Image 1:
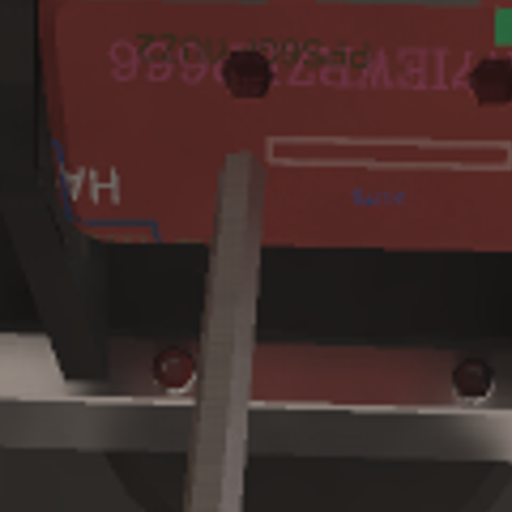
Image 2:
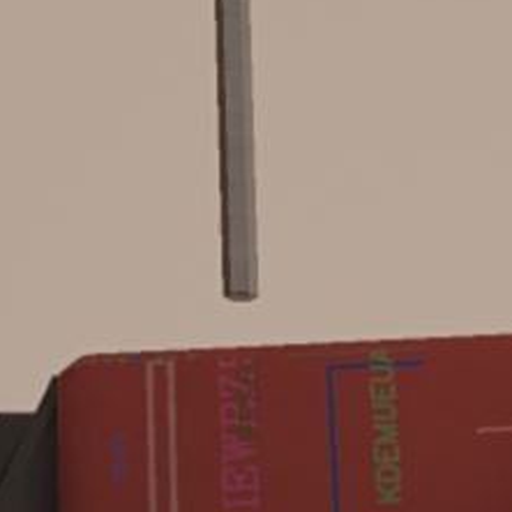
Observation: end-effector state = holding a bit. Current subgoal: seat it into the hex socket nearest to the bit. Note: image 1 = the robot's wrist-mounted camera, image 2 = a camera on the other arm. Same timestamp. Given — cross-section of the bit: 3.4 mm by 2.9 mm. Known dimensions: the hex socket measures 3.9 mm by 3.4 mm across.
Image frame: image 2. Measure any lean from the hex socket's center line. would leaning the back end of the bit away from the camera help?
yes

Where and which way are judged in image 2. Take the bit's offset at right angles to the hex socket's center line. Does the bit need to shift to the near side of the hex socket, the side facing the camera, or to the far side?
far

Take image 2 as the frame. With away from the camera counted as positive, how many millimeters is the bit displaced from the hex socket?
-3.7 mm

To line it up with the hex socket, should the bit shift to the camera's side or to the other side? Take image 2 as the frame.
the other side
